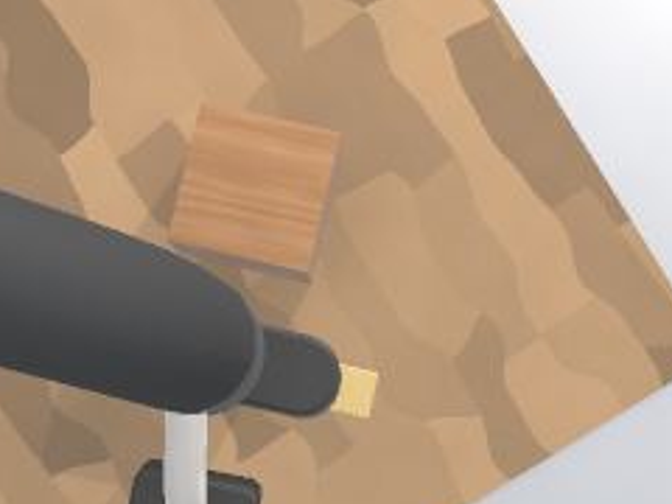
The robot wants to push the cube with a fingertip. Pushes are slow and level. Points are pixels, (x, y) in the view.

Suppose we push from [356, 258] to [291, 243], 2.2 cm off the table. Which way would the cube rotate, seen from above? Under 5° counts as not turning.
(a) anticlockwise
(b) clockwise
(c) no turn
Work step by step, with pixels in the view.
In the view, it goes mostly left.
The center of mass is at [257, 195].
The push's line passes below the center of mass.
Pushing left, below the center of mass, turns it clockwise.
Answer: b
